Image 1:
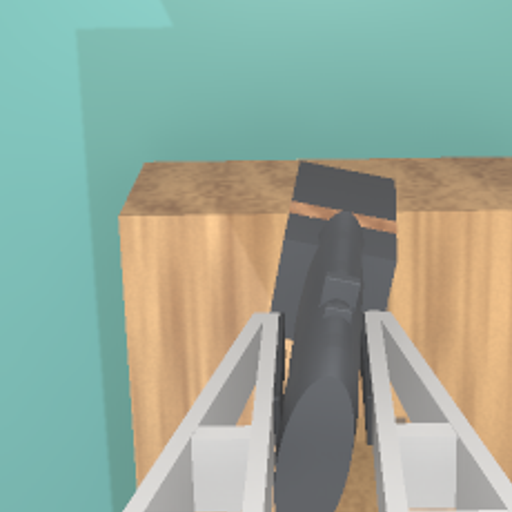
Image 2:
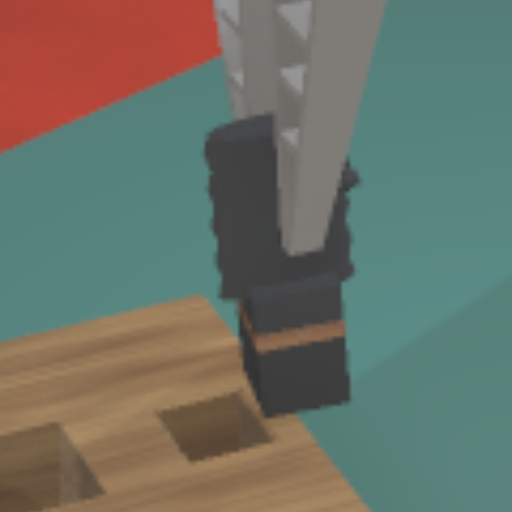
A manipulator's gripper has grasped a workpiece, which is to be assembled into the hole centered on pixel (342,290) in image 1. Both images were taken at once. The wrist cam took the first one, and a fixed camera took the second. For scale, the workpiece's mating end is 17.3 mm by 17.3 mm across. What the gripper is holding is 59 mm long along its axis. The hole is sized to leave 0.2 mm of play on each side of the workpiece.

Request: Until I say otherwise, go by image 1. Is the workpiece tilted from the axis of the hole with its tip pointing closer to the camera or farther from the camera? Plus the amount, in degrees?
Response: Closer, 4°
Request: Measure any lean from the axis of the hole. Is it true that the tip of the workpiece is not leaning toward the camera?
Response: No
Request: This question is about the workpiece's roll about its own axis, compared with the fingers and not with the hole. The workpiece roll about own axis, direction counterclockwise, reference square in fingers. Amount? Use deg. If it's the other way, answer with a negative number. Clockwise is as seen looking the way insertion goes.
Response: -11
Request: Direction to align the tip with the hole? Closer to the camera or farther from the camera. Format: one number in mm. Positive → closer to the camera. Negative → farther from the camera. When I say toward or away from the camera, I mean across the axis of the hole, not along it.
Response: -17.8
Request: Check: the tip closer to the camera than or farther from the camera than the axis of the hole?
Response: Closer
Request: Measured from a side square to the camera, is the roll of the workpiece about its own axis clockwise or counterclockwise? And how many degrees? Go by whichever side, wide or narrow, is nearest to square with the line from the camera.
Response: Clockwise, 5°
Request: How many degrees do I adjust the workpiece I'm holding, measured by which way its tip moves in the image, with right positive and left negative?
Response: -5°
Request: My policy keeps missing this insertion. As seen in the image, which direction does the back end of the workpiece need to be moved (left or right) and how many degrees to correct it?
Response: Right, 5 degrees
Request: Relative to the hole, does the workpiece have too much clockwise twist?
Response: Yes.
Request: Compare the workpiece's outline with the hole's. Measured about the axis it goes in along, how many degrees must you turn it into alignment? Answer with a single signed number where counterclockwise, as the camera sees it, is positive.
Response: +11 degrees
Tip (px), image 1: x=339, y=210
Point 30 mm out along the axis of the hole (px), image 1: x=348, y=393
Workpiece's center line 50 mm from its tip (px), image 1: x=318, y=409
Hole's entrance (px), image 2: x=214, y=423
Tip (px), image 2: x=296, y=388
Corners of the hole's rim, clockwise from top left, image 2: x=154, y=408, x=237, y=388, x=275, y=438, x=190, y=460
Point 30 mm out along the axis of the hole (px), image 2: x=214, y=294
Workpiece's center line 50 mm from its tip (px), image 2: x=275, y=165
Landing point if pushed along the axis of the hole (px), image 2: x=296, y=401
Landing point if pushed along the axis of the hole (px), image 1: x=338, y=202
